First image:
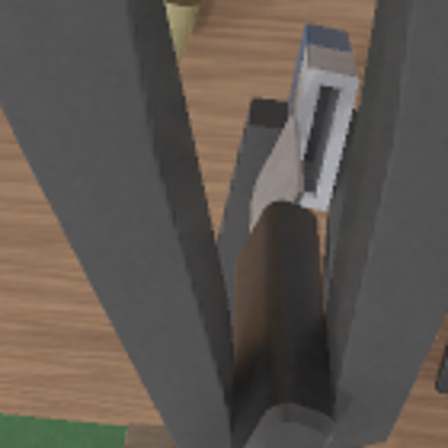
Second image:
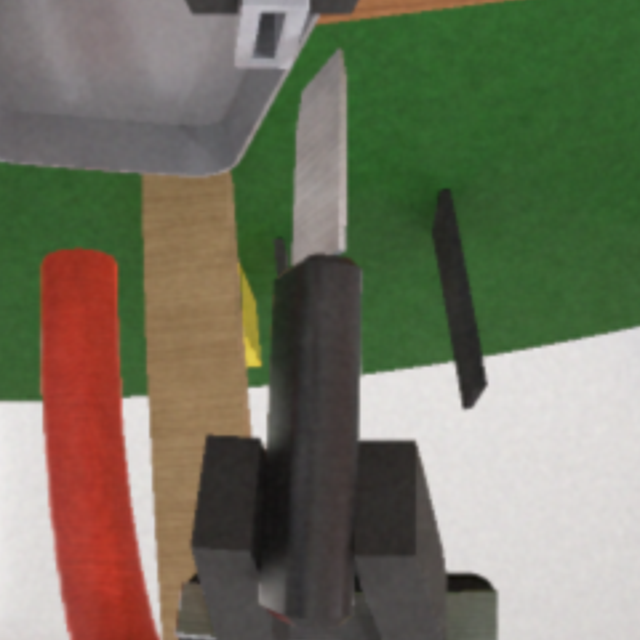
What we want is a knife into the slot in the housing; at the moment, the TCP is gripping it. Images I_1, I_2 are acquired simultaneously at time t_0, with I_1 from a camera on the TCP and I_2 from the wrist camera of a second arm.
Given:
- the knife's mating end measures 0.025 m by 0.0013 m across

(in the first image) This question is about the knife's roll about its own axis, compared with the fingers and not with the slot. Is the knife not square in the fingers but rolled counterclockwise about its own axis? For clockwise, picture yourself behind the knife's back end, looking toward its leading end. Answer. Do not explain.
no
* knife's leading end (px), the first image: (274, 150)
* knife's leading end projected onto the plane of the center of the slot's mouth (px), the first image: (274, 140)
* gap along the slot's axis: 7 mm
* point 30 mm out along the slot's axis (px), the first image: (322, 184)
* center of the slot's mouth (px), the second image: (268, 39)
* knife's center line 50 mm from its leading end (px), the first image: (276, 264)
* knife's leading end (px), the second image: (321, 71)

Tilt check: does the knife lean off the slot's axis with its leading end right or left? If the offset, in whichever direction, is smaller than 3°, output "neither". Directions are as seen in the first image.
neither

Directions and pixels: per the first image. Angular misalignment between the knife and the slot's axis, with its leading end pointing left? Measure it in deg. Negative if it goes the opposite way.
1.0
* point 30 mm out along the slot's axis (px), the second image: (267, 180)
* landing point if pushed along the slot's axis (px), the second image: (320, 38)
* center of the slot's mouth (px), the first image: (318, 141)

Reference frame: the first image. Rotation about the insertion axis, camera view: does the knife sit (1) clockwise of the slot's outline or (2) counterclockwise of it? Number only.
1

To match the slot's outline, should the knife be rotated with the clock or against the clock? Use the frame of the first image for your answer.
against

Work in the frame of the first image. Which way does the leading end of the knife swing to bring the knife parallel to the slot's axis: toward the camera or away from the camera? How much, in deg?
away, 8.4°

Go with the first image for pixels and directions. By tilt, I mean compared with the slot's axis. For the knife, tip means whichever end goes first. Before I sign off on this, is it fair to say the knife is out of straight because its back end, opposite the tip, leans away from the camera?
Yes
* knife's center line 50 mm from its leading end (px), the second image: (315, 313)
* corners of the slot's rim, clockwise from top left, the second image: (261, 13), (287, 14), (274, 62), (252, 61)
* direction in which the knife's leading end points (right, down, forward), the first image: [-0.02, -0.70, 0.72]
